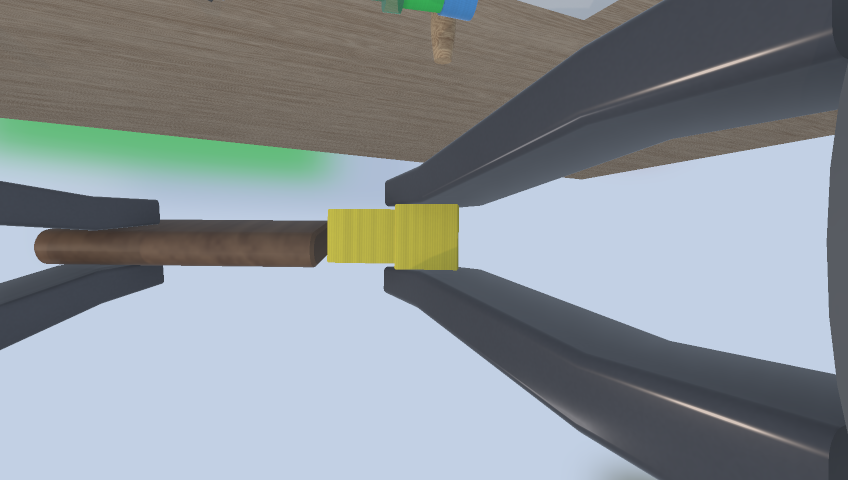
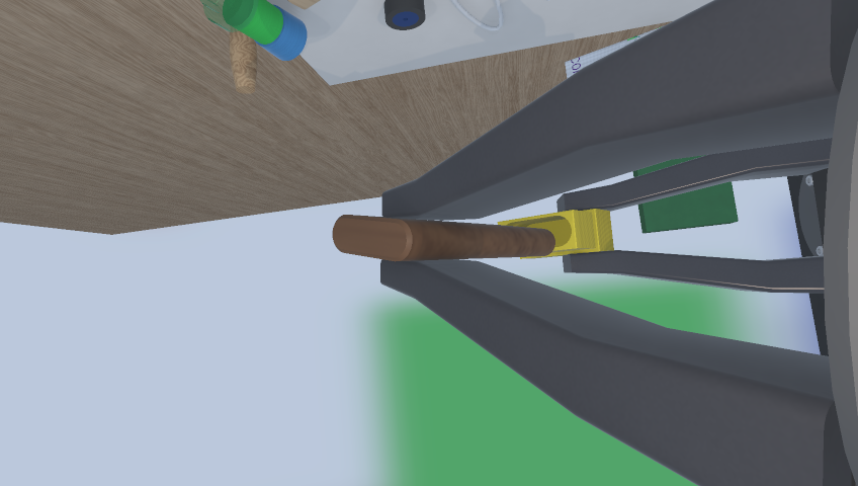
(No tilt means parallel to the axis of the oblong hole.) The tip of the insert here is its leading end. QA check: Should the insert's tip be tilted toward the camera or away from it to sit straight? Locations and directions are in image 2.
The tip should be tilted 2° toward the camera.
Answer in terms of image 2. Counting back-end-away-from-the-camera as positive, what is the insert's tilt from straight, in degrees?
-2 degrees
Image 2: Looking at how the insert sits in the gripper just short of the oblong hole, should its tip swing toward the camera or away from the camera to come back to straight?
Its tip should swing 2° toward the camera.
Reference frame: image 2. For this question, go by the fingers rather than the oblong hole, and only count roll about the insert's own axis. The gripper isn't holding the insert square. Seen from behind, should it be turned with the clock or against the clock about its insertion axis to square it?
It should be turned against the clock.
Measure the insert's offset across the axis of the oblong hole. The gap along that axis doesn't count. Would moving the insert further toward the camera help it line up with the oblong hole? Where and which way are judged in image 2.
Yes
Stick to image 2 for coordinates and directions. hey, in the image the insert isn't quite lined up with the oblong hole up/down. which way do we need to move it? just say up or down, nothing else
up
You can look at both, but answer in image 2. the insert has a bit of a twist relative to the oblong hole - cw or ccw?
cw
